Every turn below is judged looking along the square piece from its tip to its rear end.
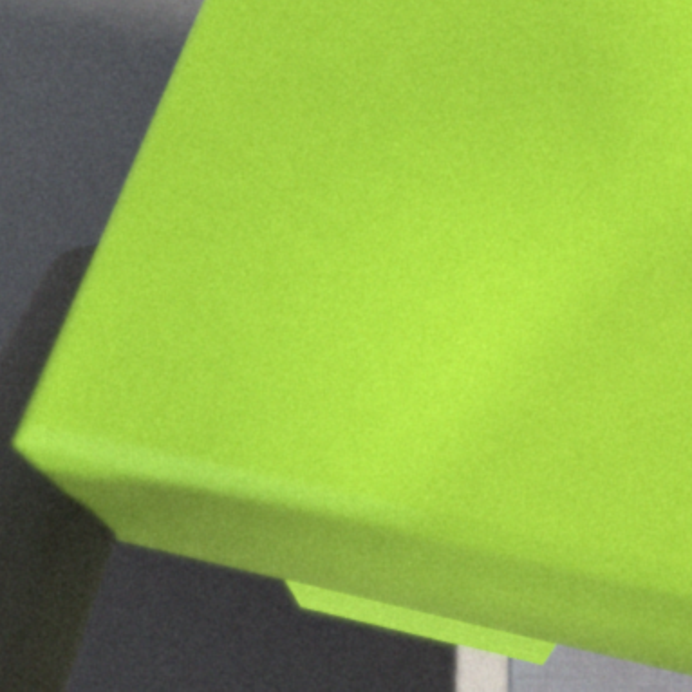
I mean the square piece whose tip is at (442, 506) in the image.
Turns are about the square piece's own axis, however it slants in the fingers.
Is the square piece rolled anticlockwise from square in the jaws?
Yes
